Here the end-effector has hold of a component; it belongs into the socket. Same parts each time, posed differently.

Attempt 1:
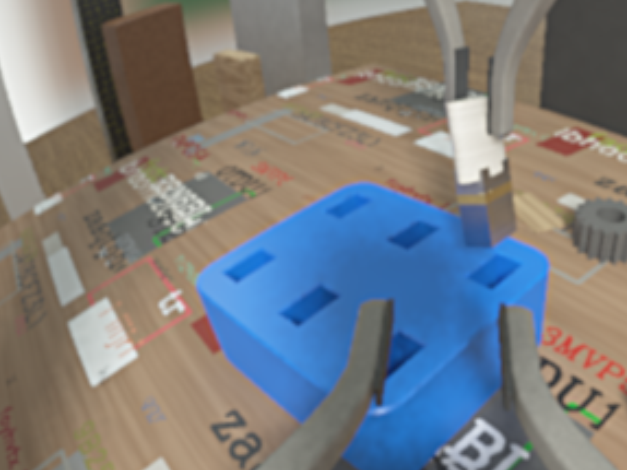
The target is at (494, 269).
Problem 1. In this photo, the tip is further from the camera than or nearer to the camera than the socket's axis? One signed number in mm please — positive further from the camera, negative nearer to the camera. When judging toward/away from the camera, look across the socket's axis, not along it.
1.5
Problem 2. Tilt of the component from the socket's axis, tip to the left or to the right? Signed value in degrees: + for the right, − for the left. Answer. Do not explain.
9
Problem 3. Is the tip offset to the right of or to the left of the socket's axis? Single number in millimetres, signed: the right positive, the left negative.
-1.1
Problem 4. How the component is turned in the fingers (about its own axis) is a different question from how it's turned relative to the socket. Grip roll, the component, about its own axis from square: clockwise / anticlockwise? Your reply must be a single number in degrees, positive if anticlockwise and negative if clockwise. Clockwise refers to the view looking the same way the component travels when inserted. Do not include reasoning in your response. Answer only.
17
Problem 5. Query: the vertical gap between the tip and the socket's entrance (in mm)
10.8

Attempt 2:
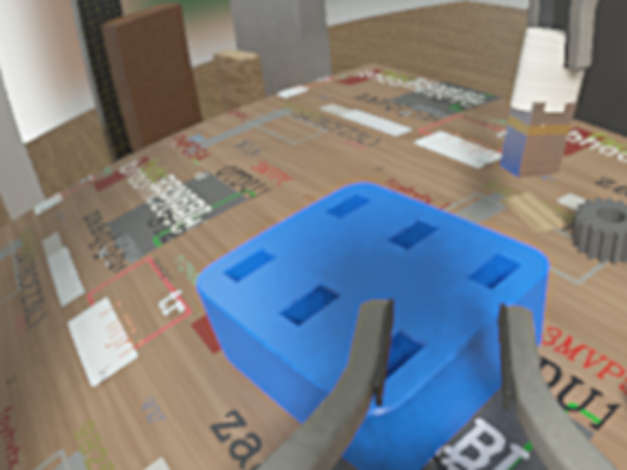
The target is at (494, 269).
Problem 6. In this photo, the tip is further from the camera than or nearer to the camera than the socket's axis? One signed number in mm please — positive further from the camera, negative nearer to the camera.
12.9
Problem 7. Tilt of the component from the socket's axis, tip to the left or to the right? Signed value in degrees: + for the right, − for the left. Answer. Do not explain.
-8
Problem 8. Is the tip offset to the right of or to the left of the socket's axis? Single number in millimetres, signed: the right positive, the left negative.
9.3
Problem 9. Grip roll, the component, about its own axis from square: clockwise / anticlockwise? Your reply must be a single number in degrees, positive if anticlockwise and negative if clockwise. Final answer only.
0
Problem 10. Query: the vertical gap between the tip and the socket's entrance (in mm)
29.8
